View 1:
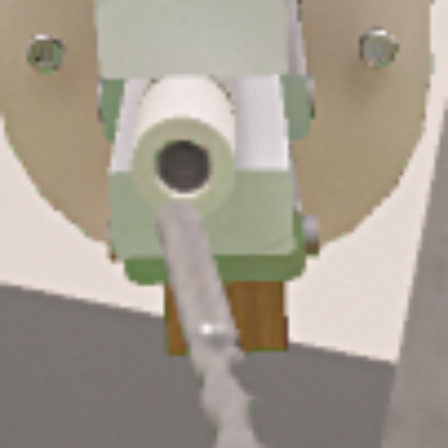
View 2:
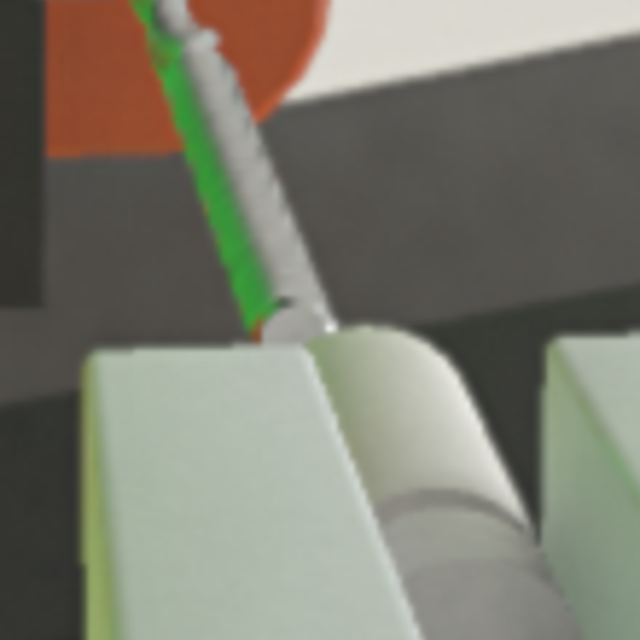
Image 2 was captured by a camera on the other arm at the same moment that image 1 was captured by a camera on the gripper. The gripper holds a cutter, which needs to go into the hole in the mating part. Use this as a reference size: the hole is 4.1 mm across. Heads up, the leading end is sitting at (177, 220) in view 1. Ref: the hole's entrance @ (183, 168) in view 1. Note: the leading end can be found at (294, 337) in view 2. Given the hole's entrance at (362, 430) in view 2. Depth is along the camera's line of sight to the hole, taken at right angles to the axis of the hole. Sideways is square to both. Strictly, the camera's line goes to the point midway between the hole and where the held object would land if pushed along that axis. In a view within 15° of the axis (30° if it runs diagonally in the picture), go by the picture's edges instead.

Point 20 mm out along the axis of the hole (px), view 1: (179, 240)
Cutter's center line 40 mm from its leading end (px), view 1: (237, 429)
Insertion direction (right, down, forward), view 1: [-0.11, -0.44, 0.89]
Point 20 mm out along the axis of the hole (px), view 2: (291, 259)
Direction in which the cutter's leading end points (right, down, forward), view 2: [0.09, 0.34, -0.94]
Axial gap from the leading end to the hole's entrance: 11 mm
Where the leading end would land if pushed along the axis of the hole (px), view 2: (334, 439)
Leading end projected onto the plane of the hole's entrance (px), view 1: (180, 181)
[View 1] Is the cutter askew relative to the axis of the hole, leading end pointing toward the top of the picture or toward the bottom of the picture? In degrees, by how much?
Up, 2°
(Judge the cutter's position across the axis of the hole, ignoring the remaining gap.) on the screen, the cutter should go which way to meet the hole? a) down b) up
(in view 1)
b
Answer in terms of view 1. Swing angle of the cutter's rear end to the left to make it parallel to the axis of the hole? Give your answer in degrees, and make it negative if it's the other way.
6
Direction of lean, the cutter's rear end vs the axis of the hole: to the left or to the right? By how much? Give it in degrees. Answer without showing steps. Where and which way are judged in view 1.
Right, 6°
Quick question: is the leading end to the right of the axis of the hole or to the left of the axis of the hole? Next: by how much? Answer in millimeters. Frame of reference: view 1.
0 mm
